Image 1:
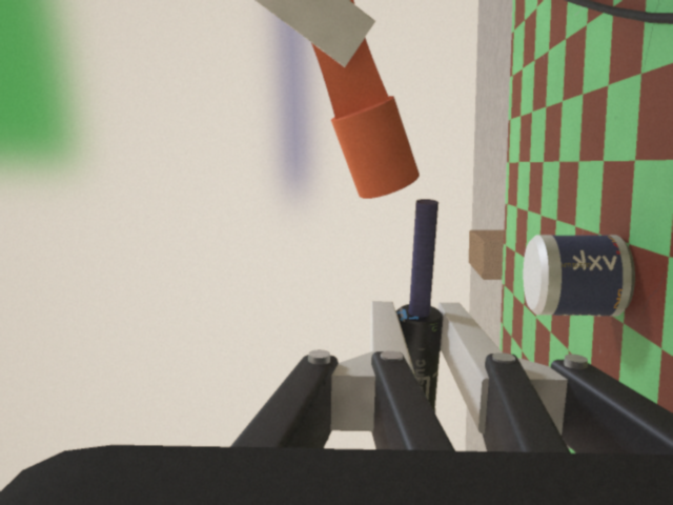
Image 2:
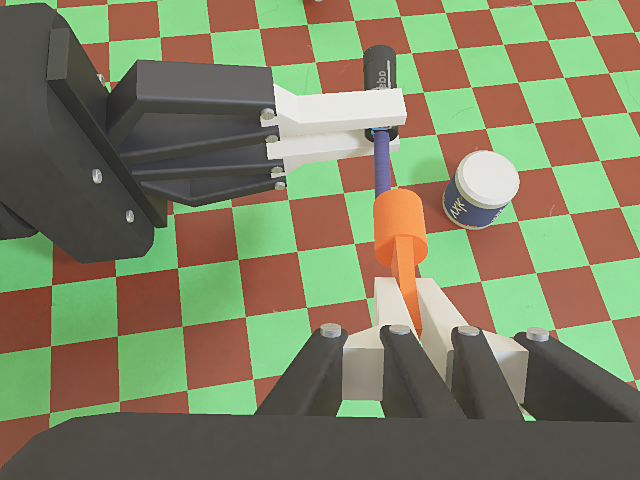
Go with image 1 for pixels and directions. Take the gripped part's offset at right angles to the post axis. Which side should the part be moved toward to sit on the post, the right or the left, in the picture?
right

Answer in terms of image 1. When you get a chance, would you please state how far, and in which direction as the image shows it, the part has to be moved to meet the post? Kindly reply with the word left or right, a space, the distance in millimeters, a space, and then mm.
right 10.2 mm

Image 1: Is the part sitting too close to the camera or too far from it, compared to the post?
Too far

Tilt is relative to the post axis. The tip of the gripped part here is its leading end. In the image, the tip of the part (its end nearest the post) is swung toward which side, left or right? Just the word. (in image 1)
right

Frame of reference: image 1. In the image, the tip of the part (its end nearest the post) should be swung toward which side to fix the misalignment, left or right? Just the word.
left

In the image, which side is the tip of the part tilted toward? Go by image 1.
Right

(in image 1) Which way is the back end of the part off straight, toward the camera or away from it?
Toward the camera, by 3°.

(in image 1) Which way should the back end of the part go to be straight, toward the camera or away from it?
Away from the camera, by 3°.
